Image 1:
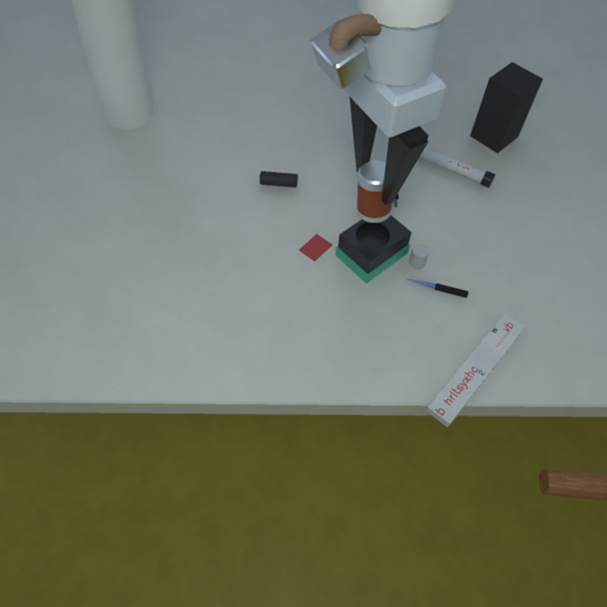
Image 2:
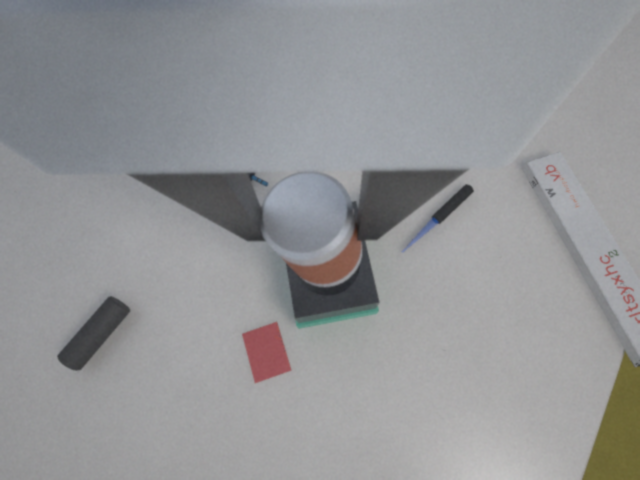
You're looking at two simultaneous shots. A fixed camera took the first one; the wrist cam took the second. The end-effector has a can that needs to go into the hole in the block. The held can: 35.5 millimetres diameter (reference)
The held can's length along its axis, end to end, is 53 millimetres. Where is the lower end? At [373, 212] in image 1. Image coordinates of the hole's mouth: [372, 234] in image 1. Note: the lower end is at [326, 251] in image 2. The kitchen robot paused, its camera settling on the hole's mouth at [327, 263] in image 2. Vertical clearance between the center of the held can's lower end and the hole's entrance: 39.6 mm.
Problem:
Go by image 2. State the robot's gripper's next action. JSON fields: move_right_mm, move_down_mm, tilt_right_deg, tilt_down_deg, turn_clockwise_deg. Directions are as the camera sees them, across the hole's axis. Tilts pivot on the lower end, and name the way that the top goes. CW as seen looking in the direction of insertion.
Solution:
{"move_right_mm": -0.2, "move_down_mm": -4.5, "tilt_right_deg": 7, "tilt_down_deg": 0, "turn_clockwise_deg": 0}
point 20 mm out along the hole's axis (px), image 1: [375, 222]
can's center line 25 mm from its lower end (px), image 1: [375, 193]
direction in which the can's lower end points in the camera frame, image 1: [0.05, 0.62, 0.78]
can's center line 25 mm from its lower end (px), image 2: [317, 235]
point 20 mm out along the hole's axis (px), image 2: [326, 253]
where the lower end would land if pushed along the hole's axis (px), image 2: [328, 270]
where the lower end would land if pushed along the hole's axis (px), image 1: [369, 236]
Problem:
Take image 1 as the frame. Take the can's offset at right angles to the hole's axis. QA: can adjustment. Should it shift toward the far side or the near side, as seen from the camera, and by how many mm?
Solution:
Far side, 3.2 mm
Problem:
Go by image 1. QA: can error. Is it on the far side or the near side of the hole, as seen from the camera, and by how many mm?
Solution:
Near side, 3.2 mm
